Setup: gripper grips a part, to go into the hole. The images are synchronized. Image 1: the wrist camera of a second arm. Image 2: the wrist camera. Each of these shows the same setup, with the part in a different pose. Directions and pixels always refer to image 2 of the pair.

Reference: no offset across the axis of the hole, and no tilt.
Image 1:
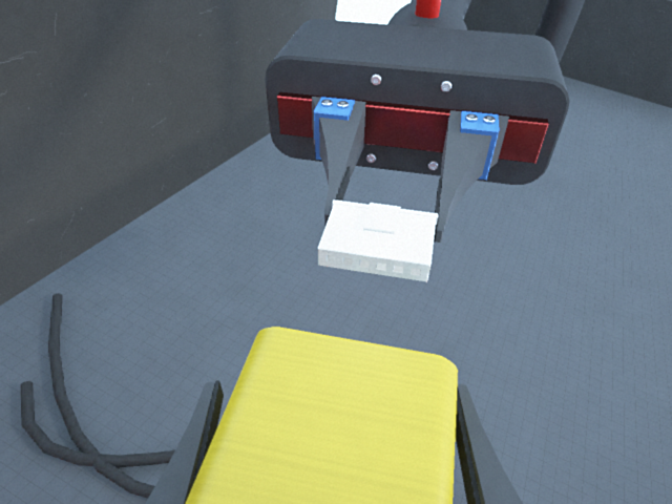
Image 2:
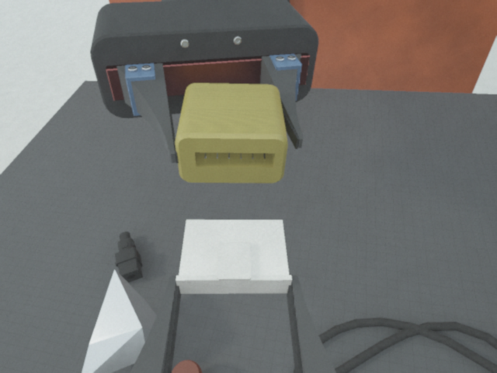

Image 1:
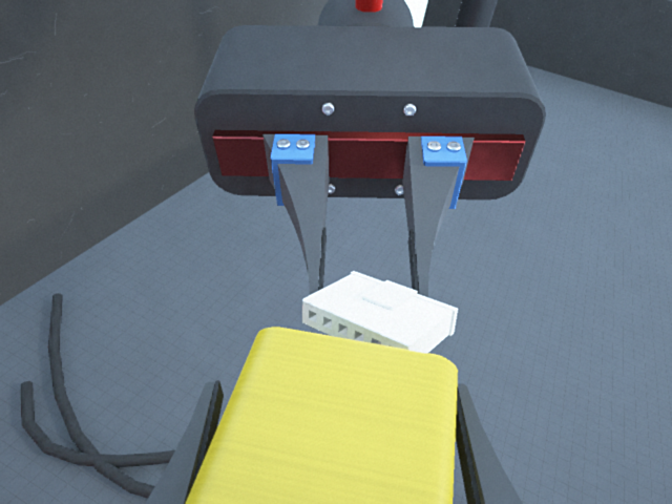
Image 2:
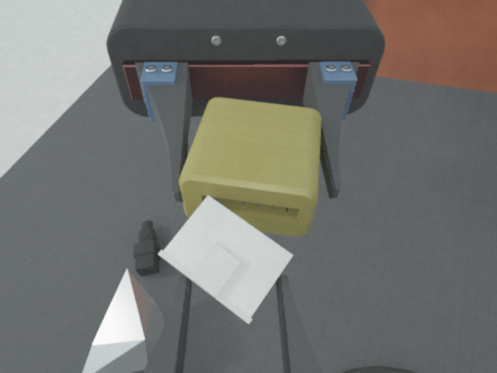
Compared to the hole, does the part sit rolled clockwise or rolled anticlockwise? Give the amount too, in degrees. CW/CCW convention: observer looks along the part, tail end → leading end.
Clockwise, 7 deg

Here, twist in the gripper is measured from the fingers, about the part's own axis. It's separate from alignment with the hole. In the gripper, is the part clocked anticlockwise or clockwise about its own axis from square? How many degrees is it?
Anticlockwise, 3 deg

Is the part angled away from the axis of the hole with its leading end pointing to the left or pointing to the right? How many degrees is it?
Right, 25 deg

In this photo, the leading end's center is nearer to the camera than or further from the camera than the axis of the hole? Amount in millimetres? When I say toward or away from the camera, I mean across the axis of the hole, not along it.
Nearer, 2.7 mm

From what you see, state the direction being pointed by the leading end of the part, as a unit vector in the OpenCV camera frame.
[0.59, -0.77, 0.27]

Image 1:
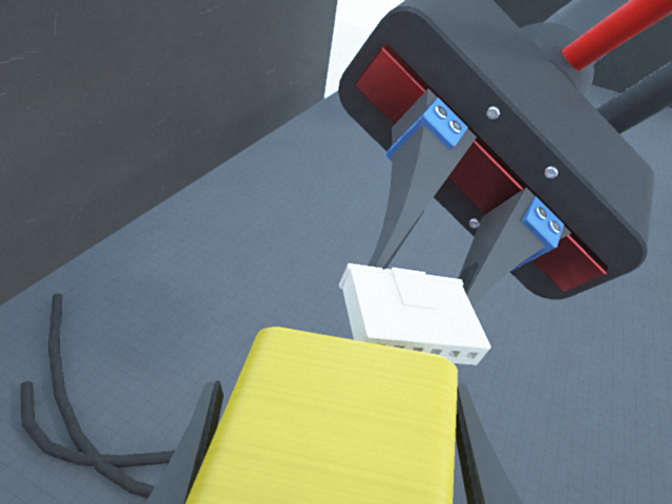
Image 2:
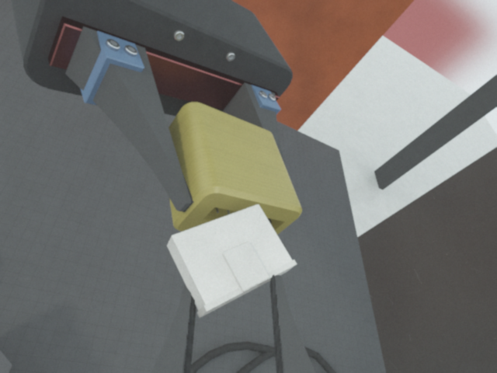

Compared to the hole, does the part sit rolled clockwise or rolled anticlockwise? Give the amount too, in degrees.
Anticlockwise, 18 deg

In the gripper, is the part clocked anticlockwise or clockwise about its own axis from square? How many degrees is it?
Clockwise, 23 deg

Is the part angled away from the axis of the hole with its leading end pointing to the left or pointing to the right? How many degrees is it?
Left, 14 deg

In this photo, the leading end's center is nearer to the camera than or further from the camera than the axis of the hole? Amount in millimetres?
Nearer, 16.8 mm

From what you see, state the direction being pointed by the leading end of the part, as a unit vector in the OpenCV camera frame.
[-0.49, -0.82, 0.30]

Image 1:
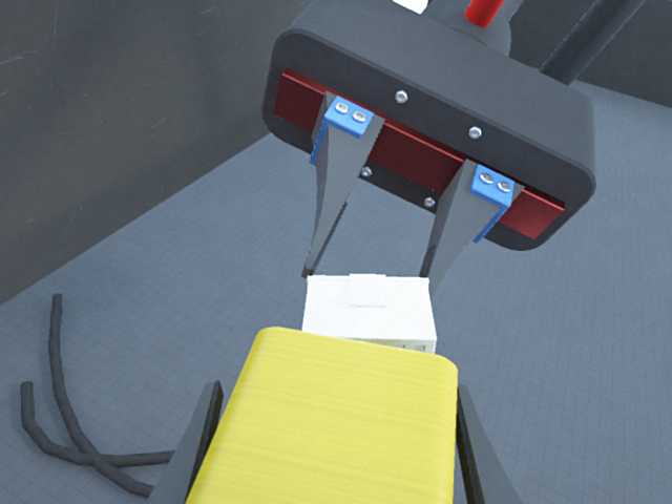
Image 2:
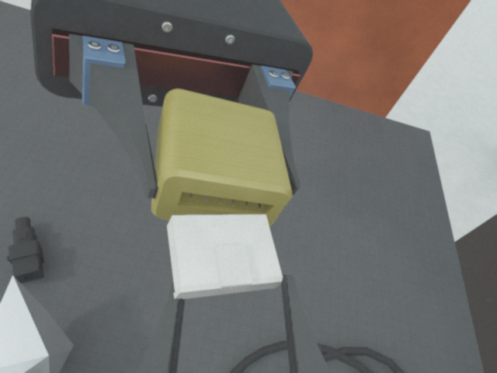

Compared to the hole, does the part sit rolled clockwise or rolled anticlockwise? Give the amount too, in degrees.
Clockwise, 1 deg

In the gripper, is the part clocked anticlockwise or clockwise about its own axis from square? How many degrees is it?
Clockwise, 22 deg

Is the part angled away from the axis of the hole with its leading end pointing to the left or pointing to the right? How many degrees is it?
Left, 7 deg

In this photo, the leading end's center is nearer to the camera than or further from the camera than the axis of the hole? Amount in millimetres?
Nearer, 1.7 mm

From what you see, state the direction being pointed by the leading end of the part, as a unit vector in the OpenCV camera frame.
[-0.22, -0.86, 0.46]

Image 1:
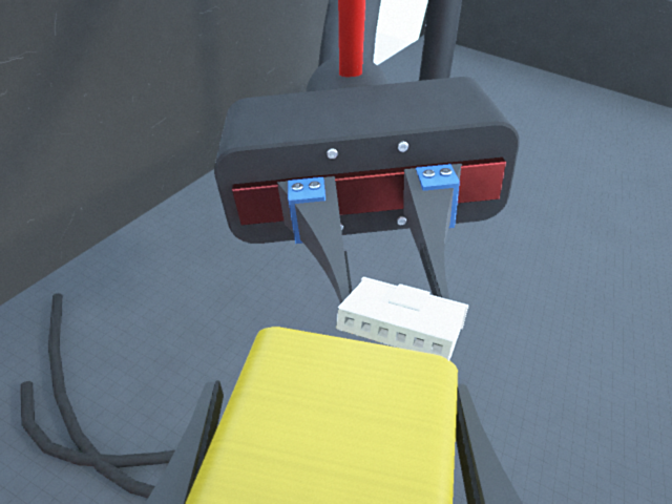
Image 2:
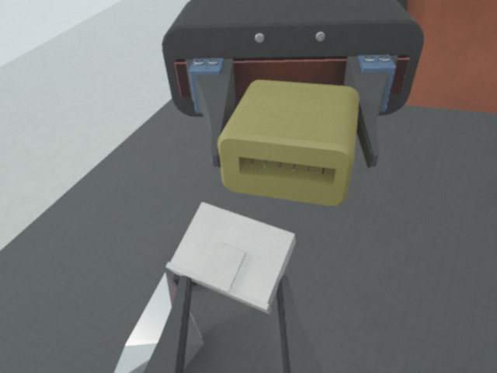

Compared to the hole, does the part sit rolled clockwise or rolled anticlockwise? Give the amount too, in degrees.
0 deg

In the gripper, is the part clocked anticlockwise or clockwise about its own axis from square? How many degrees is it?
Anticlockwise, 13 deg

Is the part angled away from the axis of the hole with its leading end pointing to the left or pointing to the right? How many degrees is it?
Right, 5 deg

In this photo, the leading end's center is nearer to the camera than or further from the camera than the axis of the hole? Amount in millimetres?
Further, 11.6 mm

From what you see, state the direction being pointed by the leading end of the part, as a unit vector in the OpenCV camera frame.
[0.40, -0.84, 0.36]

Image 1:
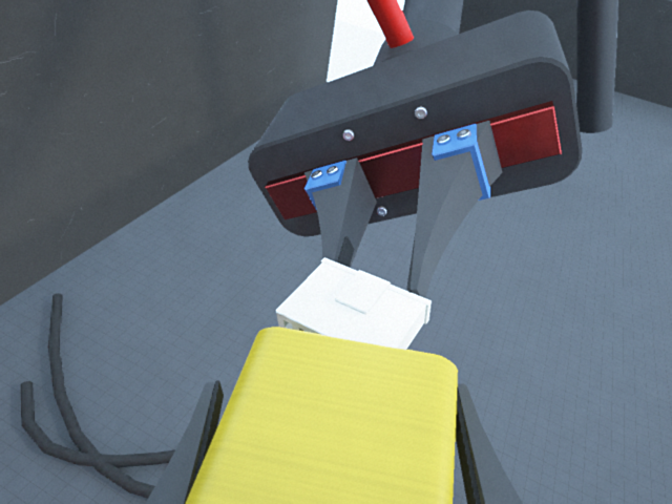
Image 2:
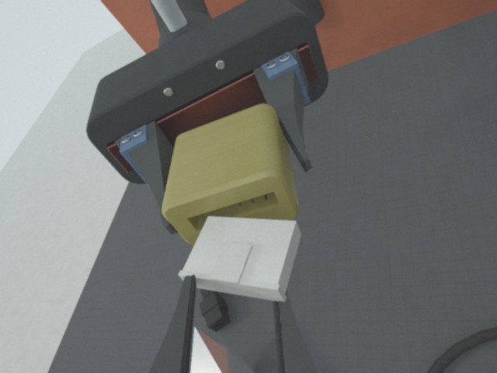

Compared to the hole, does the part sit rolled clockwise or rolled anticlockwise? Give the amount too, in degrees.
Clockwise, 3 deg

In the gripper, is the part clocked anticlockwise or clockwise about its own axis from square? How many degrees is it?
Anticlockwise, 23 deg

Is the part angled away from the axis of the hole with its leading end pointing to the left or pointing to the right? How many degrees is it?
Right, 19 deg

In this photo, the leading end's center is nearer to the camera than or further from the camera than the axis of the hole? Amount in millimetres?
Nearer, 1.2 mm

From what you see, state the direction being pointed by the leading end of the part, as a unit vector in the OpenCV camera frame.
[0.31, -0.75, 0.58]
